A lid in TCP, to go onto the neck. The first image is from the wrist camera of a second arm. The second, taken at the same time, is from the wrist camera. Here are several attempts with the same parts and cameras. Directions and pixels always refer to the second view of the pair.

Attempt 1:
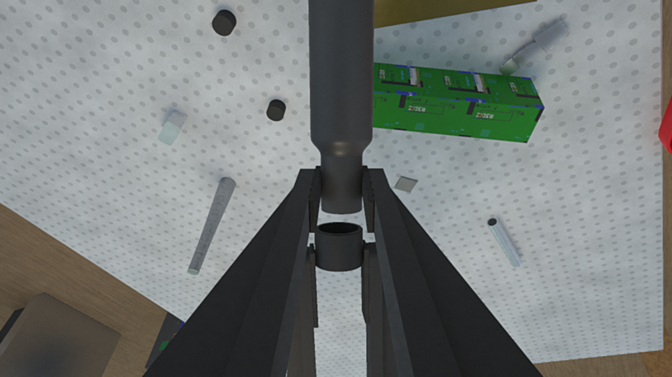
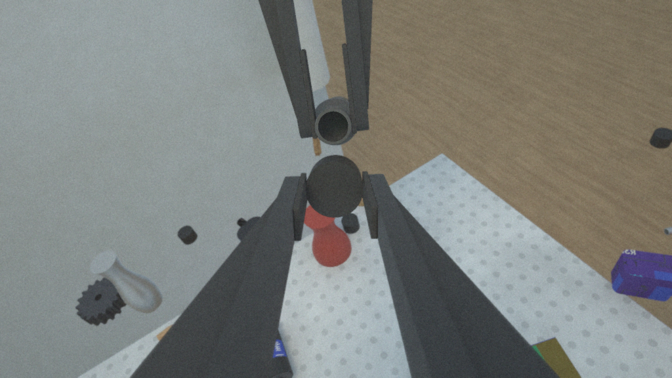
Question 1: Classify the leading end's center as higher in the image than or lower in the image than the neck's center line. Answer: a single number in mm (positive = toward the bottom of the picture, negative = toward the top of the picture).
18

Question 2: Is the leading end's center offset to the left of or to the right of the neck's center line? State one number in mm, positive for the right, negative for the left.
1

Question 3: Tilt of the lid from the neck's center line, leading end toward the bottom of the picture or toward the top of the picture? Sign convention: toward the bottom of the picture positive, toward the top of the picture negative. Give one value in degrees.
0

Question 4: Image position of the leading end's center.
[335, 180]

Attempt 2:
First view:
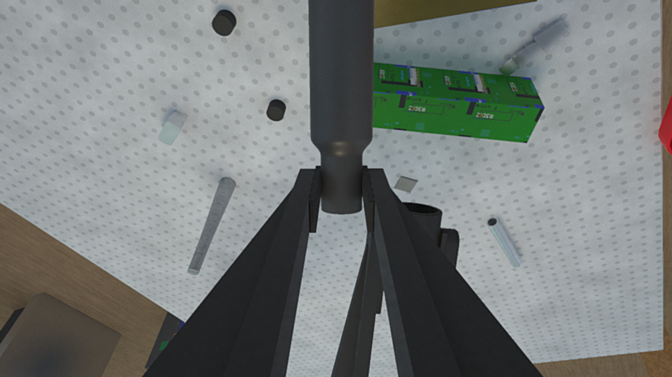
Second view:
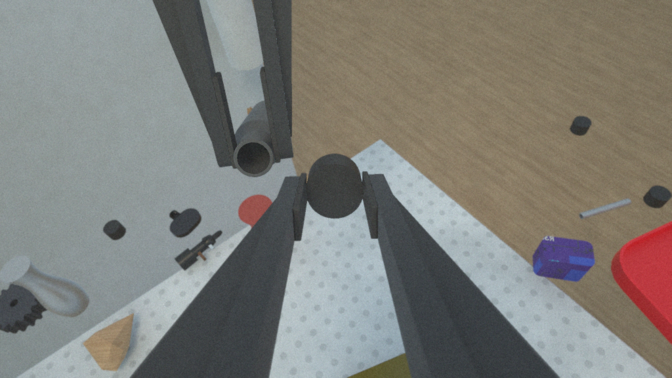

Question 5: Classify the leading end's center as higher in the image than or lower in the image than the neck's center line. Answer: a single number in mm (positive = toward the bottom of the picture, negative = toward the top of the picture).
8

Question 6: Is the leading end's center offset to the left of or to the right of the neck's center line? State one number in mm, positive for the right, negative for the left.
27

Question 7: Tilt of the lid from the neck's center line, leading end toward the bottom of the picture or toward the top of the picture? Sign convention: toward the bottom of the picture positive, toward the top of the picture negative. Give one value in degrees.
-1

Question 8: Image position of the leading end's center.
[334, 178]

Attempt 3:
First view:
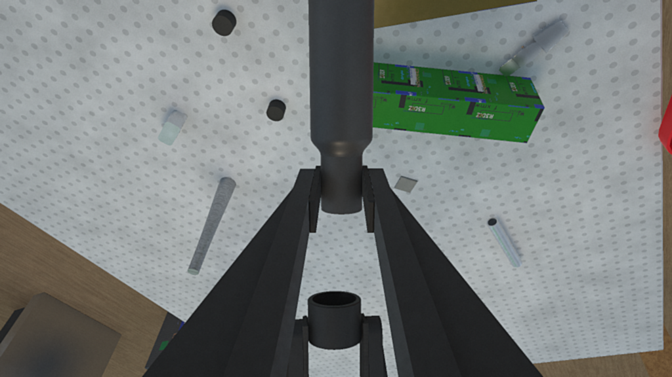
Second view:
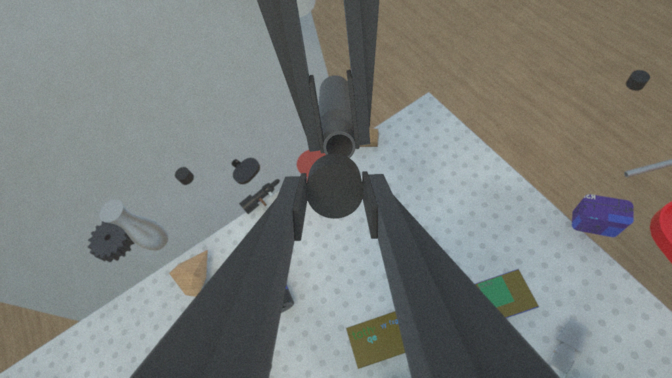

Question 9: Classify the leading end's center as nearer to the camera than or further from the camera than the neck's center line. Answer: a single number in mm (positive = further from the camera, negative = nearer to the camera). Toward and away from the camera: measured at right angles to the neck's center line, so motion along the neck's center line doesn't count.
0

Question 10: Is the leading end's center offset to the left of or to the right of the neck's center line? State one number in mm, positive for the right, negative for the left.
-3

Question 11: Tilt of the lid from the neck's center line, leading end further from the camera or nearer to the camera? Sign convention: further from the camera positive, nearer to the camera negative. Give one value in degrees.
8

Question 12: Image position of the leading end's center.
[334, 178]

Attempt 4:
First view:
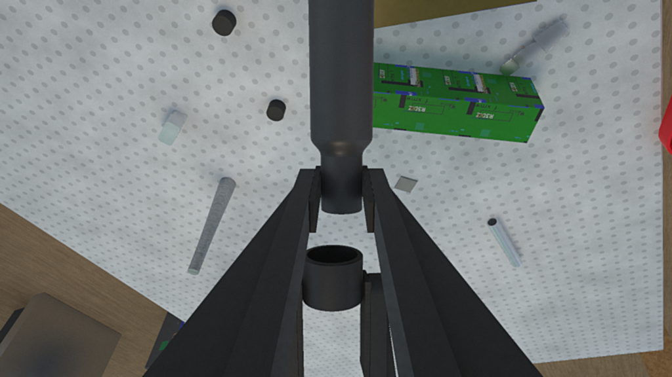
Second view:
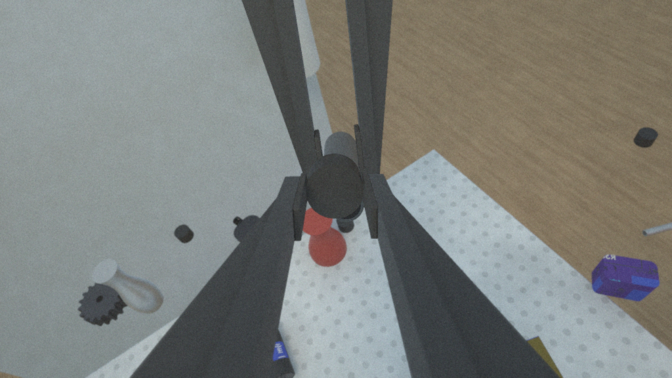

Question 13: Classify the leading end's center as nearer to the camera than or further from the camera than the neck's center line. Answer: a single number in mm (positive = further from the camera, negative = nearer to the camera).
-14

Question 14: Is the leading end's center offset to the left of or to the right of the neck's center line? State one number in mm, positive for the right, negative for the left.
-4

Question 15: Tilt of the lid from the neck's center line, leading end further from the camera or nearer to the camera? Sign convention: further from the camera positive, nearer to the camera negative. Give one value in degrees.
0

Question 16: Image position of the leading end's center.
[334, 178]

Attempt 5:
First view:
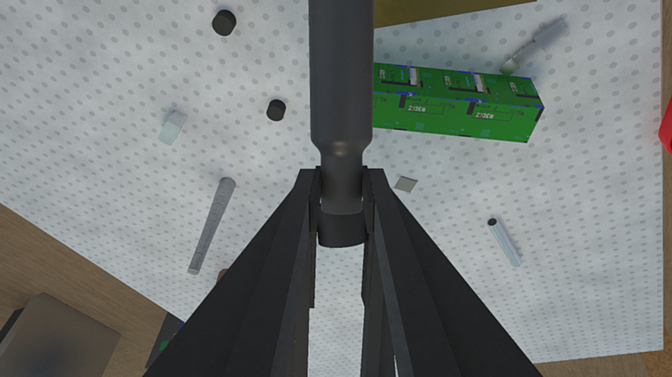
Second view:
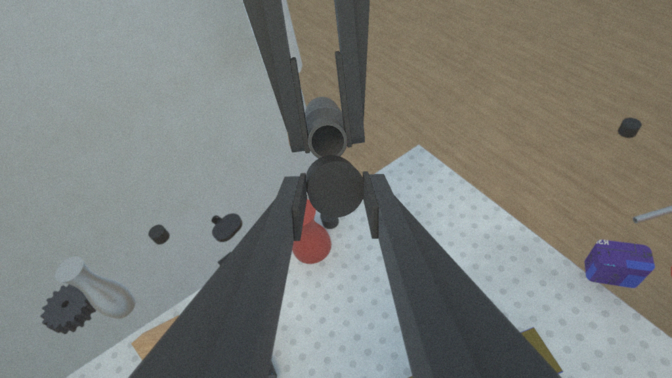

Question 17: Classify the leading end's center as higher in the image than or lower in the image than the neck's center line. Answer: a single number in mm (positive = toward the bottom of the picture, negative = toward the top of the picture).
14

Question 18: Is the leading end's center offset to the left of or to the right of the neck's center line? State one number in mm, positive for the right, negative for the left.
1

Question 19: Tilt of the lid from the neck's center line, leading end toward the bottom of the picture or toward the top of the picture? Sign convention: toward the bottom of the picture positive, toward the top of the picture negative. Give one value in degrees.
3

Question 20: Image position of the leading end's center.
[331, 180]

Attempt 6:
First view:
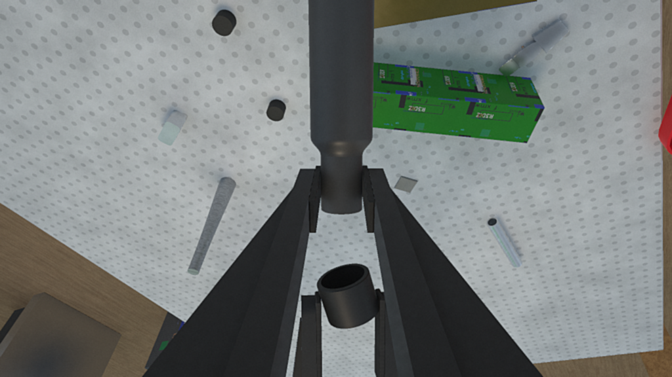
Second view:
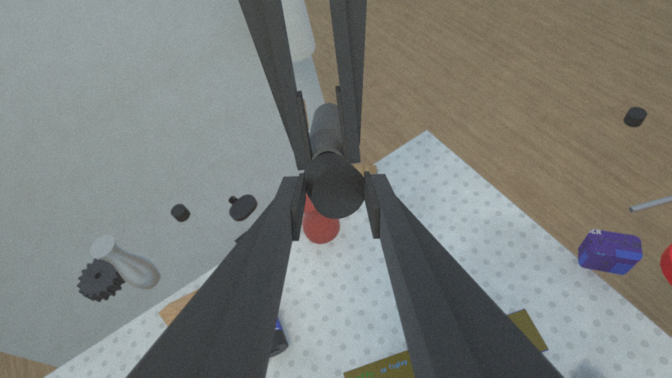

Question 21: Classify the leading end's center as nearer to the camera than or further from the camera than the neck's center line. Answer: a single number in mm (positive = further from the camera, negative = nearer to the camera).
-2

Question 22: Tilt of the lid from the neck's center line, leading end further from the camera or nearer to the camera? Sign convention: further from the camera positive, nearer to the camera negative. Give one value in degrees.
-2

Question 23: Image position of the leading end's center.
[327, 178]
